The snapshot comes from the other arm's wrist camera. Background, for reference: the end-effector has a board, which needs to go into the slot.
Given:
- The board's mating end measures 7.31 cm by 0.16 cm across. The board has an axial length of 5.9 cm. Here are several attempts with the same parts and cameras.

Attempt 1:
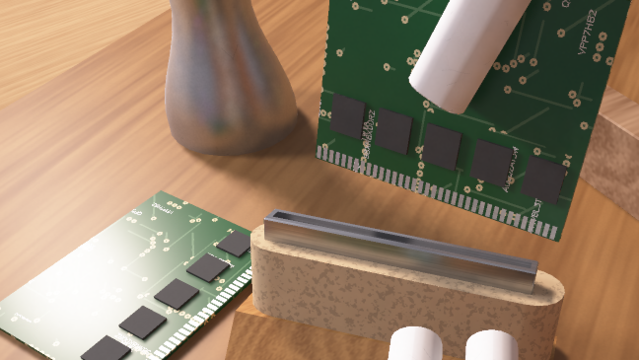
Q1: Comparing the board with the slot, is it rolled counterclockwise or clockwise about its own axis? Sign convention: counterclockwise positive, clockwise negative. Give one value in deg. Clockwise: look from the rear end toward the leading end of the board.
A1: -11
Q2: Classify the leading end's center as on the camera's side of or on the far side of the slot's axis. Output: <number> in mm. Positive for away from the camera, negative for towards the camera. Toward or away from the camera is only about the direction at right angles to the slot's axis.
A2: -1
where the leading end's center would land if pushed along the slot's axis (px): (426, 243)

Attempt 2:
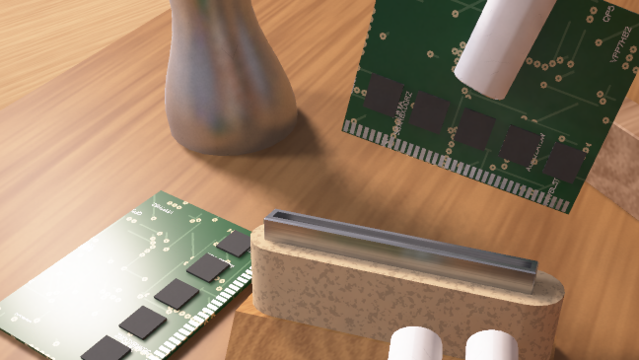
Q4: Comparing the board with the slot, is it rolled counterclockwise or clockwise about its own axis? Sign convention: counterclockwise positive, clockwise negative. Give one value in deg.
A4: 6
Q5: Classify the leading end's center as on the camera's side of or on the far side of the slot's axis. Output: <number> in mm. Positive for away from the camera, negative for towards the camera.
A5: 23
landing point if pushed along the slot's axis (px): (451, 210)

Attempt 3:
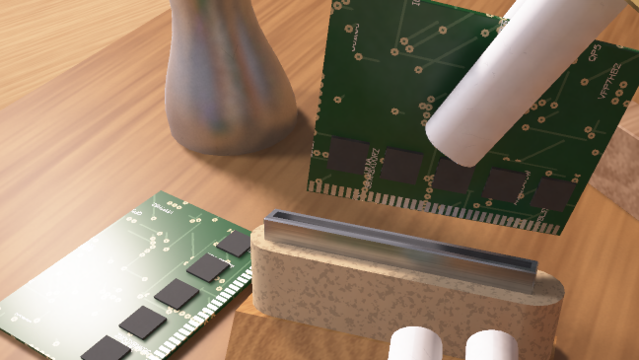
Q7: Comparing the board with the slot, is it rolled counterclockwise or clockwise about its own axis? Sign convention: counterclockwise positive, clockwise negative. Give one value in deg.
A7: 17
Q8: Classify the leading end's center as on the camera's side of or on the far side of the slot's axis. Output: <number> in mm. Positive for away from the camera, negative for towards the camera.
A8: 3
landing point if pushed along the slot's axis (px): (435, 237)

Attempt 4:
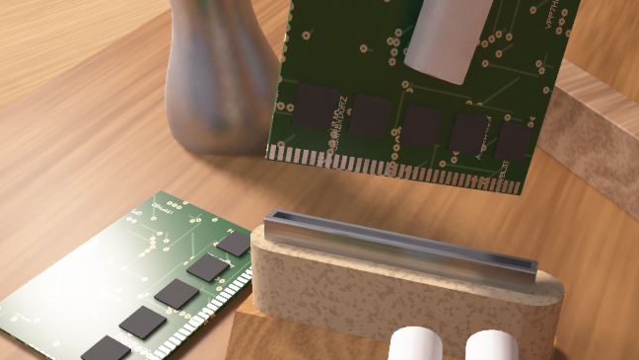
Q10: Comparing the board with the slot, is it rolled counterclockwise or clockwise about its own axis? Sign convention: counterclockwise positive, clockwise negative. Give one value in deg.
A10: 34
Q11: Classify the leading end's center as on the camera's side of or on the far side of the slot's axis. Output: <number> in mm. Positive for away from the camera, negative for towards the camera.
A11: 0
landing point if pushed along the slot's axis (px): (398, 238)
